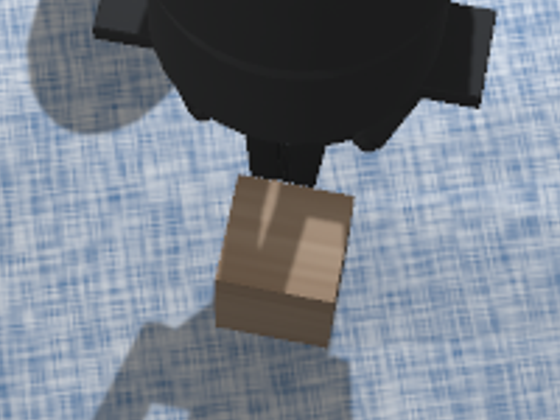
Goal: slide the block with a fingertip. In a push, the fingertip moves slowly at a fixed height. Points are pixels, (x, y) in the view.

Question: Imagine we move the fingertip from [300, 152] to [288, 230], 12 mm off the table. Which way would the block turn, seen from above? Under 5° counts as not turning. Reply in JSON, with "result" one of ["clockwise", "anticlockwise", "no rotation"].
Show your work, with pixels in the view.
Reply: In the view, it goes mostly down.
The center of mass is at [283, 262]. Projected to the push's height, it's at [283, 269].
The push's line passes through the center of mass.
Pushing down, through the center of mass, slides it with almost no turn.
Answer: {"result": "no rotation"}
